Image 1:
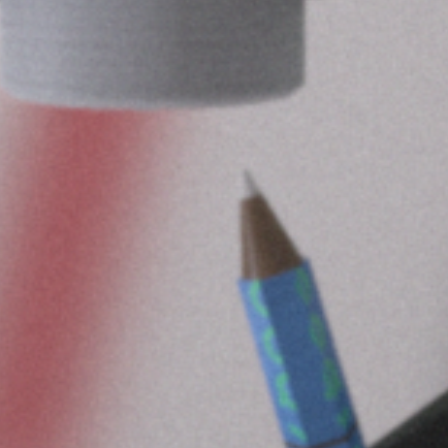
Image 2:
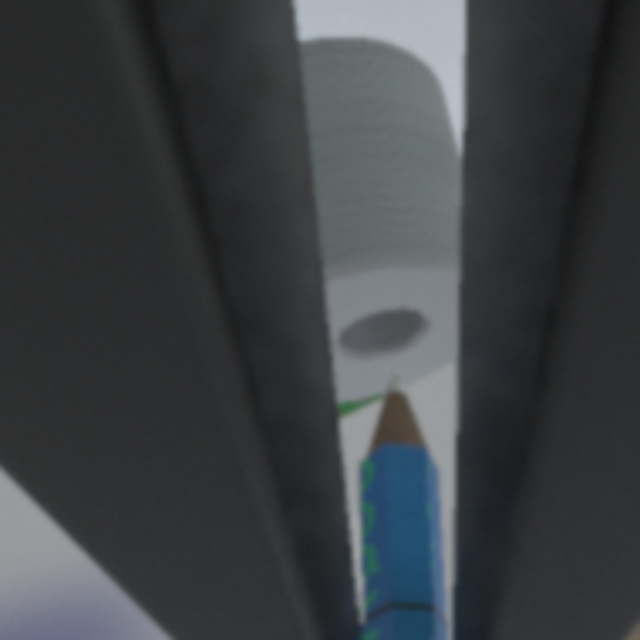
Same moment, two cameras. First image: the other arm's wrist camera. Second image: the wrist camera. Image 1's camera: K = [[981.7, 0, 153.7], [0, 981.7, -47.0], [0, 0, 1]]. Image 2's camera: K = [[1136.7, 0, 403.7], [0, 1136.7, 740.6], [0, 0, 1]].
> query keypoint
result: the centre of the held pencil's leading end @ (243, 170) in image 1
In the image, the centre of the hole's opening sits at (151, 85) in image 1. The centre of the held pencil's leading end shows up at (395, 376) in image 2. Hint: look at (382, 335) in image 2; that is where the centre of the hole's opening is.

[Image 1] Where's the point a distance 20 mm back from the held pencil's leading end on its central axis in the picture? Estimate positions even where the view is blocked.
(288, 320)
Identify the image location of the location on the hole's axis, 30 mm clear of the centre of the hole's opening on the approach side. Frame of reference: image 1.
(152, 317)
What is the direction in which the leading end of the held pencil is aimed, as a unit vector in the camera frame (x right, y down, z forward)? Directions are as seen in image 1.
[-0.28, -0.95, 0.12]
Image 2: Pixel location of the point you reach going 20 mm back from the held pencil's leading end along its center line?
(400, 514)
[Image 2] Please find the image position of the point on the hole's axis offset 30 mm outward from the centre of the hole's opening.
(433, 541)
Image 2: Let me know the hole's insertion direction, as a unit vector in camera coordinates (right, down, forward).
[-0.23, -0.97, 0.11]
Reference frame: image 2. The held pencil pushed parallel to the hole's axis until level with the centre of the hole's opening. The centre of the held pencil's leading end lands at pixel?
(373, 290)
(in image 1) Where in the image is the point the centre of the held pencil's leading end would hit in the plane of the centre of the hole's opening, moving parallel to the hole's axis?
(243, 82)
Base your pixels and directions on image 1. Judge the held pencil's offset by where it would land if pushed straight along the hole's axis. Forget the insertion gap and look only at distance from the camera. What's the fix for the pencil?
Move it toward the camera.
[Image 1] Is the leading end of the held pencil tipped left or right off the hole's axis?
Left
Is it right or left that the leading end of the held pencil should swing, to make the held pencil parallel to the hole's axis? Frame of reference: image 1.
Right
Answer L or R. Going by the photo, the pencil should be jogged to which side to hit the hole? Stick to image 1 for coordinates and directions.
L
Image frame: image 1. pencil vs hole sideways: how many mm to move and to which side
12 mm, left
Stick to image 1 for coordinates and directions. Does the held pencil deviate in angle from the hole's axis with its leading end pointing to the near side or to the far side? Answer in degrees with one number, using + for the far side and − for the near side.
6
